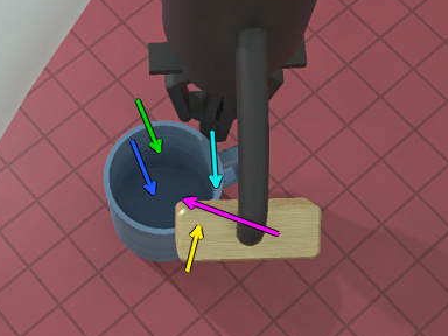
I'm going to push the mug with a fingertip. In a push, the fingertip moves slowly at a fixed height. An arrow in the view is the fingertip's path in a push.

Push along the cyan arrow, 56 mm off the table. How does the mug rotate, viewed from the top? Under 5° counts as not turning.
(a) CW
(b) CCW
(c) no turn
a
